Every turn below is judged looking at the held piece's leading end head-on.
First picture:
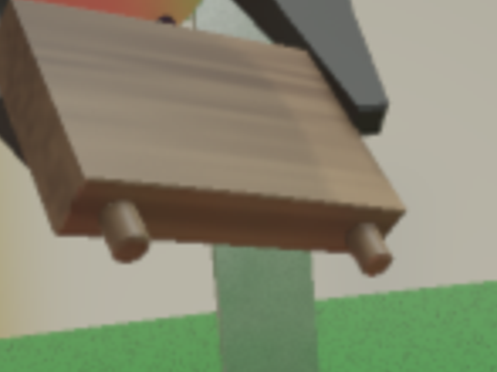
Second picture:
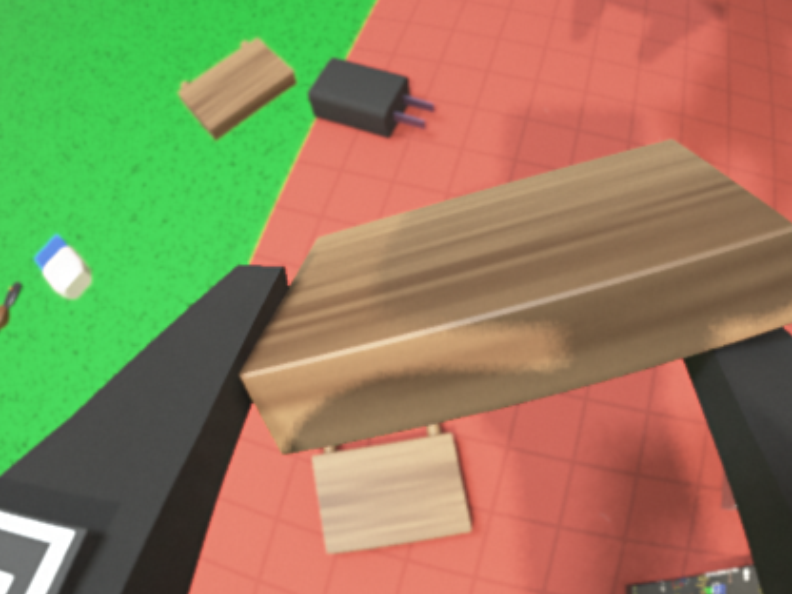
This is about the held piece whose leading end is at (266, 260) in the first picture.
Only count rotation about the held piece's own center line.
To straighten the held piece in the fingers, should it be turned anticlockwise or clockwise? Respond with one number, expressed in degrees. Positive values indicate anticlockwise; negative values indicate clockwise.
+16
